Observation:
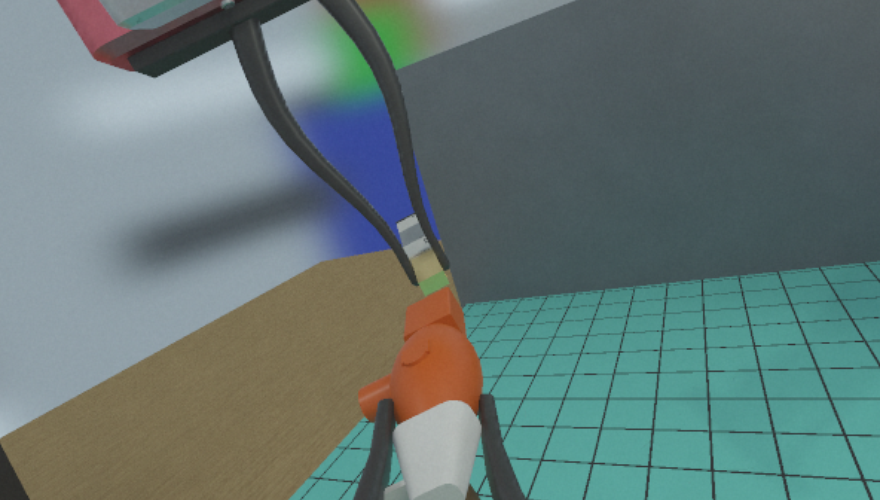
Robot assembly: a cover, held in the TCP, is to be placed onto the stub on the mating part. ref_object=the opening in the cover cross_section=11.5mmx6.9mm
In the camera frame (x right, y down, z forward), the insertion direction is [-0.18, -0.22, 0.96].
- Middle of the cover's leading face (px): (435, 310)
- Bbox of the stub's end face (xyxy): [418, 270, 449, 296]
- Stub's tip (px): (434, 283)
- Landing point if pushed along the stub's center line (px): (426, 285)
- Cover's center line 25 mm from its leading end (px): (435, 349)
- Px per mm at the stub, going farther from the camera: 2.4

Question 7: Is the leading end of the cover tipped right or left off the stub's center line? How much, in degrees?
8.2 degrees right

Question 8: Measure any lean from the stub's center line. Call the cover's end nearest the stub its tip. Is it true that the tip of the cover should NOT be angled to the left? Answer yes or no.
no

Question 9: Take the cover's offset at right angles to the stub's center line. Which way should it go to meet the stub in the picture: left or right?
Right

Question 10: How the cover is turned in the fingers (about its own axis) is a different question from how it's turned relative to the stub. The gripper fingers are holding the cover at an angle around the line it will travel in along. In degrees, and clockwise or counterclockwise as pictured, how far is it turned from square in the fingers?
26.4 degrees, counterclockwise

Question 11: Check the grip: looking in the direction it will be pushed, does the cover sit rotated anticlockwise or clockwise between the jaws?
It sits rotated anticlockwise between the jaws.
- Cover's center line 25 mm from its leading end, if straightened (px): (447, 344)

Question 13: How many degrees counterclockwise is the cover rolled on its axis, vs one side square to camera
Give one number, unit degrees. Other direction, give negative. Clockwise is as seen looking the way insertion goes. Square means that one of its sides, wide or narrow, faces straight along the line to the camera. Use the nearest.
27.8
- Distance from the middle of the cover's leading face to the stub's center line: 3.1 mm
